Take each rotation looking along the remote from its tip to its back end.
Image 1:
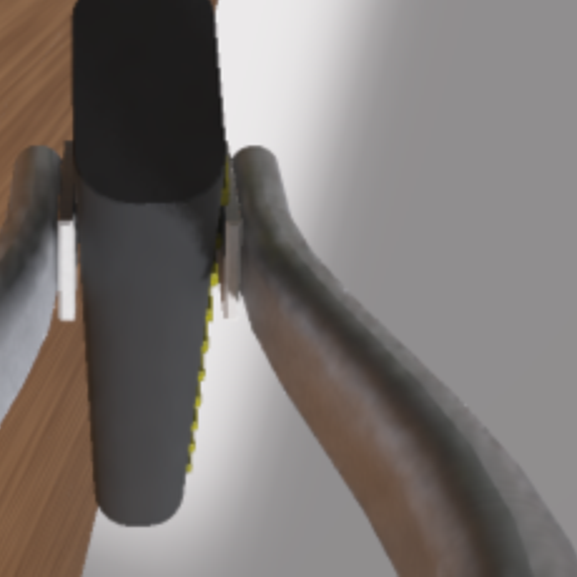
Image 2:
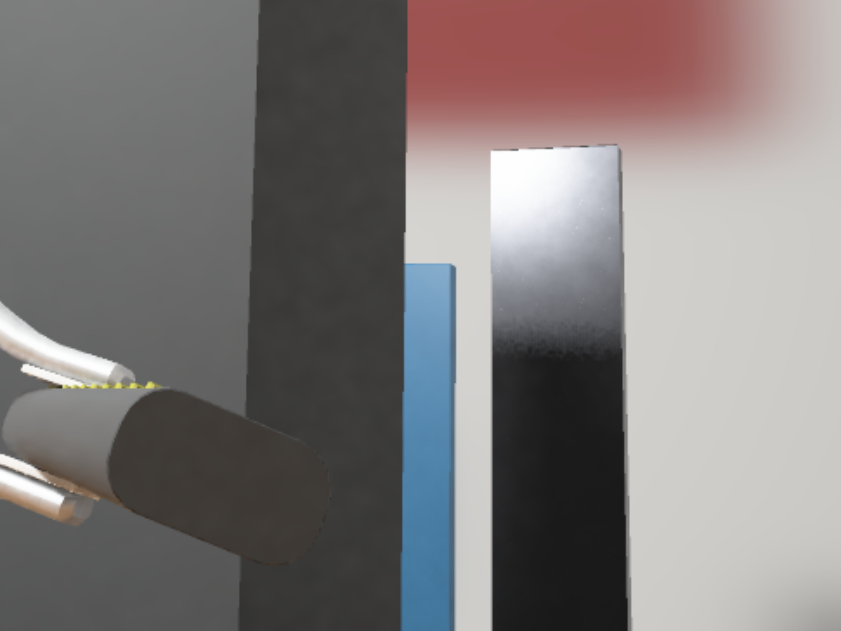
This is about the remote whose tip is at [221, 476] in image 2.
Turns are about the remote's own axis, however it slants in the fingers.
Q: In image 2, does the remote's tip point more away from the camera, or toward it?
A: Toward

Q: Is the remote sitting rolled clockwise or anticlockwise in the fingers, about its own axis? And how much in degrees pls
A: 2° clockwise
